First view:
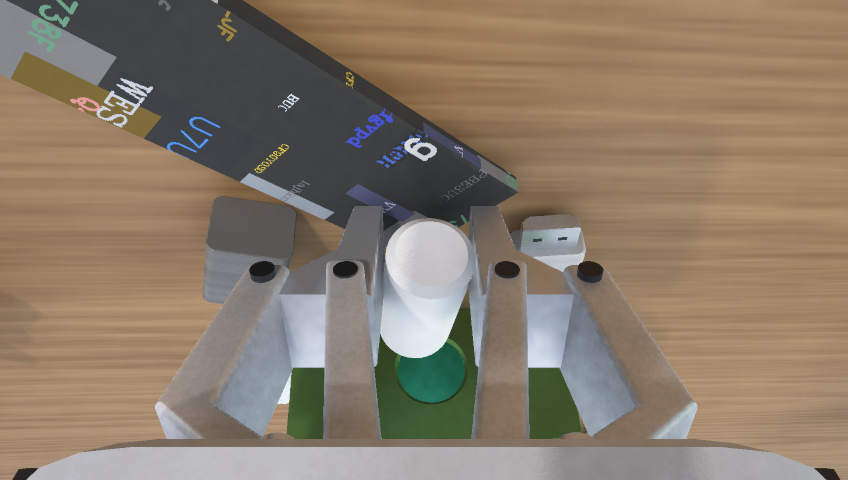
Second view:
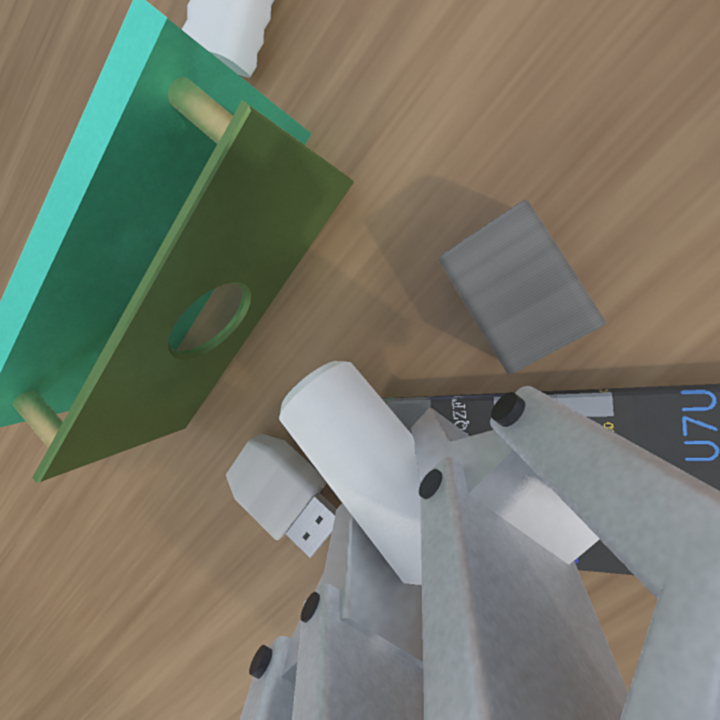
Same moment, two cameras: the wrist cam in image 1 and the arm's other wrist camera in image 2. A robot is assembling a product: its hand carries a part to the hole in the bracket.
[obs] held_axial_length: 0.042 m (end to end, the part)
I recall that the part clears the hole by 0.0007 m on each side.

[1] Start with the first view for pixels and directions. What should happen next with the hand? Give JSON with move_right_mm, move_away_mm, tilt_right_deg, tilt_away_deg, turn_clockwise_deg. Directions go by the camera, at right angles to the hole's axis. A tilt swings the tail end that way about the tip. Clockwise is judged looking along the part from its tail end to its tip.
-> {"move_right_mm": 4.6, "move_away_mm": -1.9, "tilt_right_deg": -6, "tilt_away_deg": 4, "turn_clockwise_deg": 0}
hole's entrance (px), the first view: (431, 368)
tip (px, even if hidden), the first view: (413, 325)
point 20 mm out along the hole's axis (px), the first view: (431, 340)
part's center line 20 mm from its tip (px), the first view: (421, 295)
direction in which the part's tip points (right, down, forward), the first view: [-0.10, 0.47, 0.88]
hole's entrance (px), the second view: (212, 322)
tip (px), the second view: (311, 385)
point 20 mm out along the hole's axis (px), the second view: (275, 383)
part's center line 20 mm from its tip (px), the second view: (372, 462)
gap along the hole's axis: 25.8 mm
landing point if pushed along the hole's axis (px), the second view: (228, 305)
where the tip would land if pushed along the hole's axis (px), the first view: (415, 362)
